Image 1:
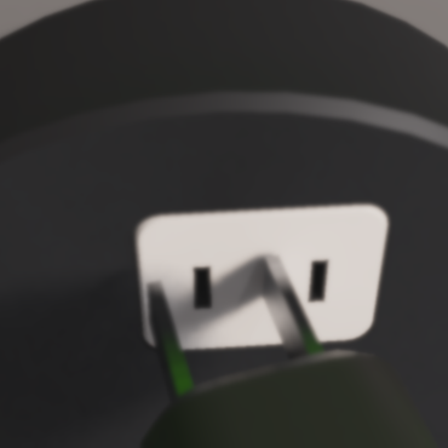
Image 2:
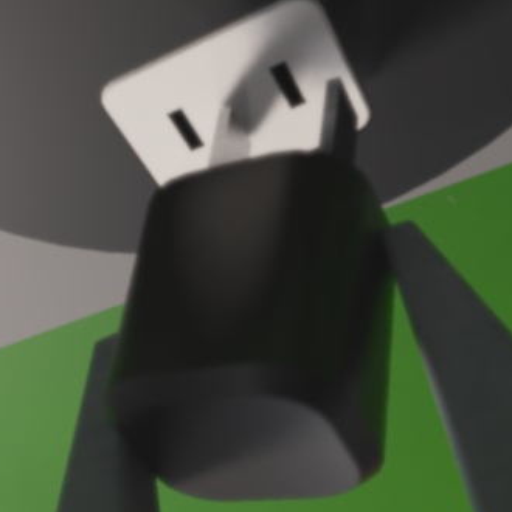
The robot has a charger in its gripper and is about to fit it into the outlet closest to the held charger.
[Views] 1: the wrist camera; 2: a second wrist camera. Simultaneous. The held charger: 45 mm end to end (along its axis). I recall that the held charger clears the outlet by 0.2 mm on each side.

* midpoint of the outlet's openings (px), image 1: [260, 284]
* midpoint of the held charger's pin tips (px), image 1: [212, 286]
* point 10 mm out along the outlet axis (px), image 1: [272, 362]
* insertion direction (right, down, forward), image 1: [-0.06, -0.56, 0.83]
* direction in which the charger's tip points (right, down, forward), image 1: [-0.27, -0.56, 0.78]
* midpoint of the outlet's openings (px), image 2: [235, 108]
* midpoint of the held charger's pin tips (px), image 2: [288, 111]
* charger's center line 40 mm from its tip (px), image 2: [243, 404]
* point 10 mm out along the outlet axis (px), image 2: [243, 165]
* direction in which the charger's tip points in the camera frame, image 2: [0.26, -0.80, 0.54]
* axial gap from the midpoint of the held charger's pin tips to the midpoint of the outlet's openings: 1.7 mm
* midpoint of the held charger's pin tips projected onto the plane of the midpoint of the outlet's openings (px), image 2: [286, 102]
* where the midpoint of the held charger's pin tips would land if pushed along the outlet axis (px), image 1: [211, 274]
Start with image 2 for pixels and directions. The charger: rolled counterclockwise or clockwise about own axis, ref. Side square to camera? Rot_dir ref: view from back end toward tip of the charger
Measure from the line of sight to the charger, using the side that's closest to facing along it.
counterclockwise
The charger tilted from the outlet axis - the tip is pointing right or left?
right
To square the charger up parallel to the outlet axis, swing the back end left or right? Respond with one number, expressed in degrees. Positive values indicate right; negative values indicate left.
+12
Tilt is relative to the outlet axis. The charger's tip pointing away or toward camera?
toward
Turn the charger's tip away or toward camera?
away
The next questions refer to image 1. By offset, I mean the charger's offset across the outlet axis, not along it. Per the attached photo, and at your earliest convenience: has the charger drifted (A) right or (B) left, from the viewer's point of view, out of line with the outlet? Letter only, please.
B
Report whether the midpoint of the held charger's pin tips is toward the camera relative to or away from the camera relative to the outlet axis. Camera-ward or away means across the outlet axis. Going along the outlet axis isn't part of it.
toward
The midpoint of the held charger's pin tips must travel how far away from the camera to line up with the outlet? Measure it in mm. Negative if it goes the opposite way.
+2.5
